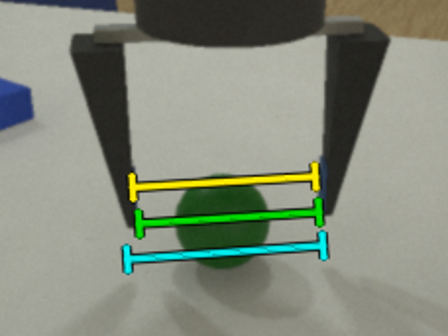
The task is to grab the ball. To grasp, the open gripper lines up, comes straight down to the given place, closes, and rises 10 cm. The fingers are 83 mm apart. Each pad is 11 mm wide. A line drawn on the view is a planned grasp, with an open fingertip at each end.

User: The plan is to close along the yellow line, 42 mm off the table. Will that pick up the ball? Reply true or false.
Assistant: false
